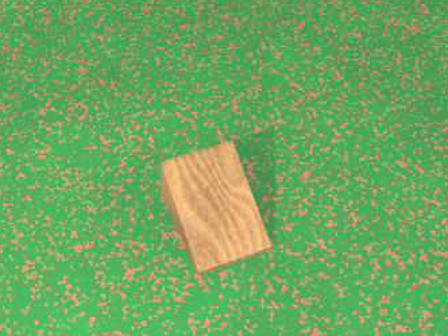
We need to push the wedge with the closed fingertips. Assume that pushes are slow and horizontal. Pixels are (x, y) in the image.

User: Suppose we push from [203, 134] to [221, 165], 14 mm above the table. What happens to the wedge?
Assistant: It slides, and turns clockwise by about 15° (seen from above).
